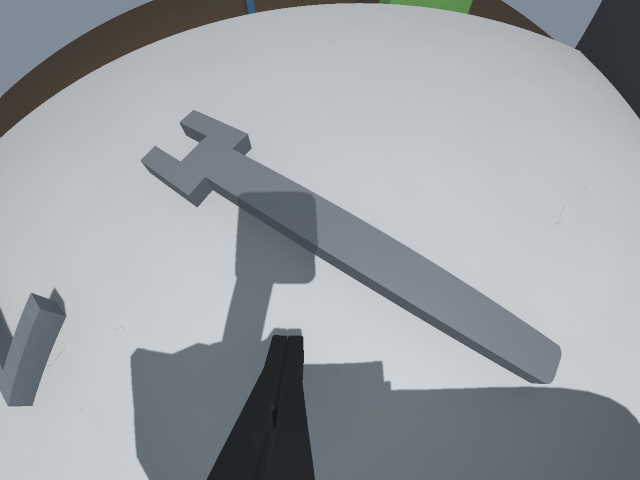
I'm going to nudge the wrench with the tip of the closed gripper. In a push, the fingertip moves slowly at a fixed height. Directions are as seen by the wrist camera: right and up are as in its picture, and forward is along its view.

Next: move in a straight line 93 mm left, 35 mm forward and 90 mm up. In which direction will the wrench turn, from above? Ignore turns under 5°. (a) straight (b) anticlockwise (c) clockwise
a

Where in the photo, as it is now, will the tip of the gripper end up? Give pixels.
(140, 154)
